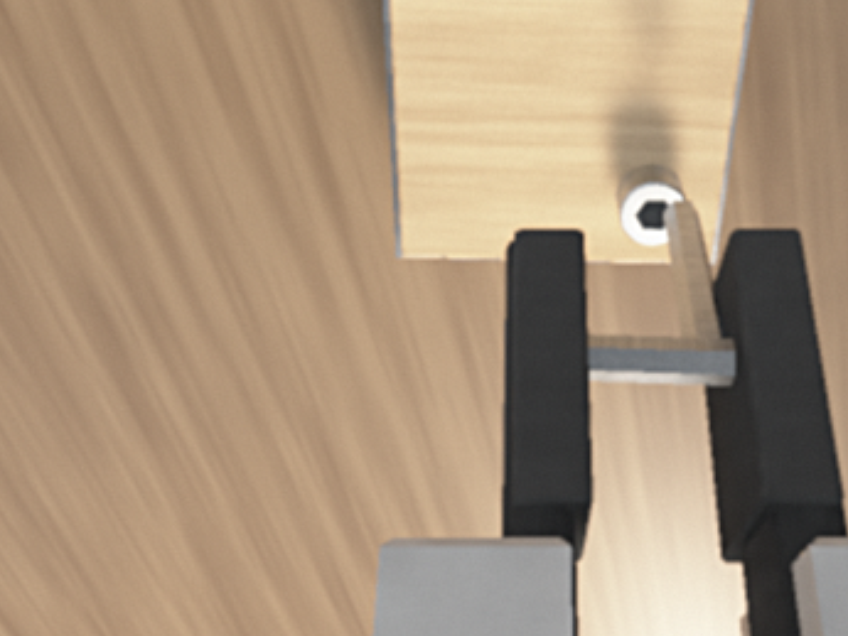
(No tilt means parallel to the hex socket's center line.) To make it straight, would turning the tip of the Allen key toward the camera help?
Yes

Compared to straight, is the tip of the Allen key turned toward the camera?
No

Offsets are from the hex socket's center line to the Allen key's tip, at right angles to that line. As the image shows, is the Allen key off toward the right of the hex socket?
Yes

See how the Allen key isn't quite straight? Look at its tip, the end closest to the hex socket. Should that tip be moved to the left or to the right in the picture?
Left

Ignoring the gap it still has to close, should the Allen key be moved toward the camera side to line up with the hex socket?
No
